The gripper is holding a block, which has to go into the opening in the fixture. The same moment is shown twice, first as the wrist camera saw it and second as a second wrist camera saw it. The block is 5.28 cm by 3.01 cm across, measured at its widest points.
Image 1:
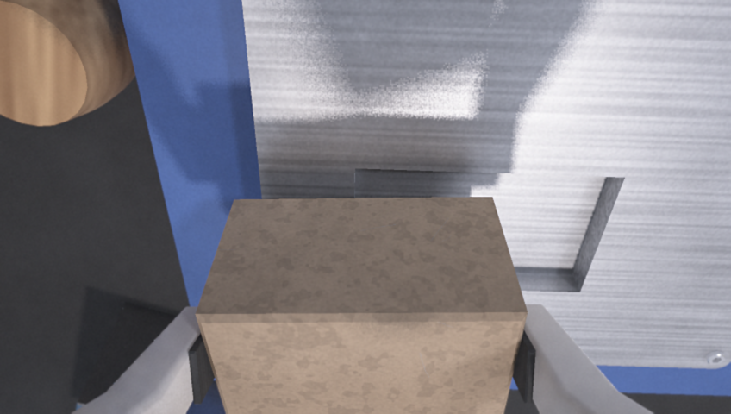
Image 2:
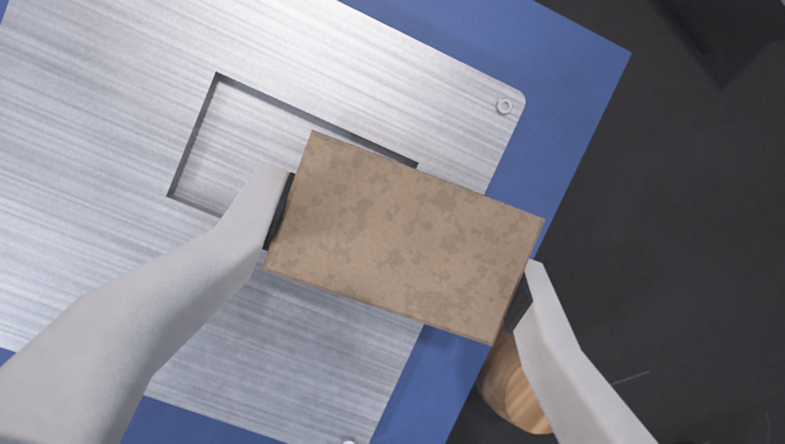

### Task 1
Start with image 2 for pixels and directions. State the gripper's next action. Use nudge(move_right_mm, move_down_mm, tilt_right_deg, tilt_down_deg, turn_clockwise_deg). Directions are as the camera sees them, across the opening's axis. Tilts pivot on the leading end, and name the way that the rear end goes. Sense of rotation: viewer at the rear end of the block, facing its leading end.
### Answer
nudge(-23.9, -10.4, 0, 0, 3)
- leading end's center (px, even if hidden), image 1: (364, 250)
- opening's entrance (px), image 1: (477, 235)
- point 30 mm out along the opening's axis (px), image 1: (502, 338)
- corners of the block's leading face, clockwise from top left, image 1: (240, 200), (486, 197), (472, 294), (259, 295)
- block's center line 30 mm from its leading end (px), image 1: (362, 361)
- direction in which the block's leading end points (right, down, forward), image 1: [0.01, -0.61, 0.79]
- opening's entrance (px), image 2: (295, 179)
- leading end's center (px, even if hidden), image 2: (387, 219)
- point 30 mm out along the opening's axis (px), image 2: (291, 191)
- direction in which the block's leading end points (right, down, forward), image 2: [-0.13, -0.17, 0.98]
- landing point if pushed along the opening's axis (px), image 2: (384, 216)
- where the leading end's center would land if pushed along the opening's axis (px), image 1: (364, 233)
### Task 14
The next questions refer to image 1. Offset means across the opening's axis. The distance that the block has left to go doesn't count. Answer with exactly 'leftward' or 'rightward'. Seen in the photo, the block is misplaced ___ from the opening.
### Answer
leftward
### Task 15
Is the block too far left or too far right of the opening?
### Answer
left
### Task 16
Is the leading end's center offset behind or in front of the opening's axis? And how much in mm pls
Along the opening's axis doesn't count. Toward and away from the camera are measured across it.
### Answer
in front, 4.5 mm
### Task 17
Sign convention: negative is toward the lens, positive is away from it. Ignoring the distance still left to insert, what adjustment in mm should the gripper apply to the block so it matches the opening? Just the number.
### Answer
4.5
